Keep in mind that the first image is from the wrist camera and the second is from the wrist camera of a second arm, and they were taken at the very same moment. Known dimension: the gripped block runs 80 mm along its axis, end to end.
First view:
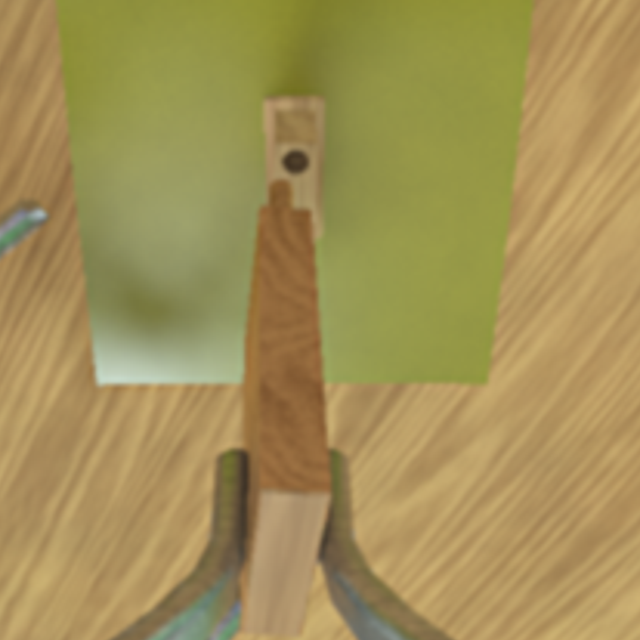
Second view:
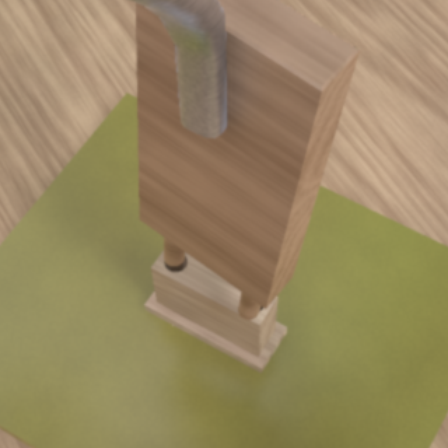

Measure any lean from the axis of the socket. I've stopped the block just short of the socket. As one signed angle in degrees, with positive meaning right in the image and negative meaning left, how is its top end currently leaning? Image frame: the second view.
5°
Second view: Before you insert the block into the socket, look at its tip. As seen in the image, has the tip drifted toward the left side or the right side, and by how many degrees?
The left side, 5 degrees
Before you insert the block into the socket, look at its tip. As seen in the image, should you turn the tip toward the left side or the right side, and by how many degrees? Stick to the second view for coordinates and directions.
The right side, 5 degrees
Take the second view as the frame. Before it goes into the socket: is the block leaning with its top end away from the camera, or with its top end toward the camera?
toward
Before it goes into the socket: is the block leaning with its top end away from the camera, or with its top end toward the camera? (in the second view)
toward
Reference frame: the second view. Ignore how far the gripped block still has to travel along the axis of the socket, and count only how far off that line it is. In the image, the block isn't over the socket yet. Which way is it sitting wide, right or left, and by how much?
Left, 0.7 mm
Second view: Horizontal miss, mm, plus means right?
-0.7 mm
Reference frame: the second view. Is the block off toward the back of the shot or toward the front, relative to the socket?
Toward the front
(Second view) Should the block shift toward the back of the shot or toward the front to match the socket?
Toward the back
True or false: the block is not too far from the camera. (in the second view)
True
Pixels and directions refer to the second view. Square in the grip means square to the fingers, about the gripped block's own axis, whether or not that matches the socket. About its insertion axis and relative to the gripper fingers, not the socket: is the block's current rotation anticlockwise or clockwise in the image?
clockwise
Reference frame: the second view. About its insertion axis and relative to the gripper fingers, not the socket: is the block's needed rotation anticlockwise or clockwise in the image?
anticlockwise
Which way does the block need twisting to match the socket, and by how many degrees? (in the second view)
Counterclockwise, 6°
